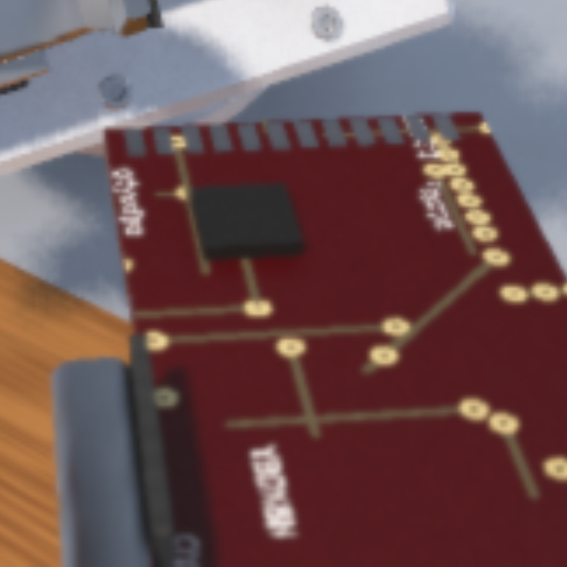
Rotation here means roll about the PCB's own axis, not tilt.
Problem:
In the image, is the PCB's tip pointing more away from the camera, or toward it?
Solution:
Away
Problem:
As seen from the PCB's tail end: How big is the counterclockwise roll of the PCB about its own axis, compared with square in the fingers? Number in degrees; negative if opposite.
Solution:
-3
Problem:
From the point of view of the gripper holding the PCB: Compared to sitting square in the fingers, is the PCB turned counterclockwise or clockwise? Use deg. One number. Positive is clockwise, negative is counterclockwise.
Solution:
+3
